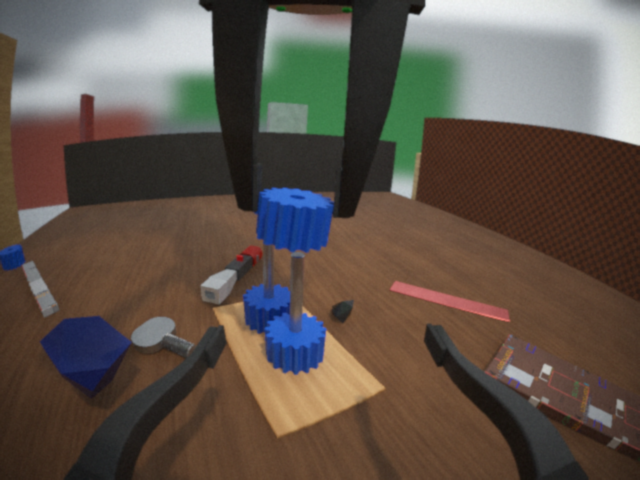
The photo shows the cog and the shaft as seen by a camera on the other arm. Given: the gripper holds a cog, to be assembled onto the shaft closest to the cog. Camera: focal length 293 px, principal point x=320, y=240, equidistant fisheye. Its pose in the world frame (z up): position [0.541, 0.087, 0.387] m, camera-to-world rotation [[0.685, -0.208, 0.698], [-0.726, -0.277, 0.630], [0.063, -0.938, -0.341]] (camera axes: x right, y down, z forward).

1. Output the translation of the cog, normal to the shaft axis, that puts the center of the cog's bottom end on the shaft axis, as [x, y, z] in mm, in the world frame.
[2.6, -1.9, 0.0]

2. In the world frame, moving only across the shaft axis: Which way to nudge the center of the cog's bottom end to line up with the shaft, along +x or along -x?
+x

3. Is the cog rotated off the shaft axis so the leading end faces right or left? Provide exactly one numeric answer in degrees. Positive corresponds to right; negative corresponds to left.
-6

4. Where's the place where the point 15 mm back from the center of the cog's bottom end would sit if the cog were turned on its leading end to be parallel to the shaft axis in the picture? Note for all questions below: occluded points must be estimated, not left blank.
x=292, y=206

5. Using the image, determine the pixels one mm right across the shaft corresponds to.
2.1

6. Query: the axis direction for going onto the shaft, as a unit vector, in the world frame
[0.00, 0.00, -1.00]

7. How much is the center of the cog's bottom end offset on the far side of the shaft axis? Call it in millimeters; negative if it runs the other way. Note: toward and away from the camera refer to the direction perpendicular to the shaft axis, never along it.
-0.3

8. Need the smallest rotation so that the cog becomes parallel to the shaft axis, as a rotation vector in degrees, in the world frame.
[-5, -3, 0]

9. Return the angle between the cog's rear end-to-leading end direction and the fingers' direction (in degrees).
6°

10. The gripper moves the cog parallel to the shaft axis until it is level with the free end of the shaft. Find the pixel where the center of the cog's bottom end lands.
x=291, y=254

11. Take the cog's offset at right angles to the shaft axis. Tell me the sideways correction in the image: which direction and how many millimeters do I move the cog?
Right, 3.2 mm

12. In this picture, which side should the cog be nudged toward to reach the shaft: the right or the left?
It should be nudged toward the right.

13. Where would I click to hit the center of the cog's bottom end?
x=291, y=237

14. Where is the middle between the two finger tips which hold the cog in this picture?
x=295, y=212

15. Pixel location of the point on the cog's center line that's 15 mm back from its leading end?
x=296, y=206

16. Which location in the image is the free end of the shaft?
x=297, y=254
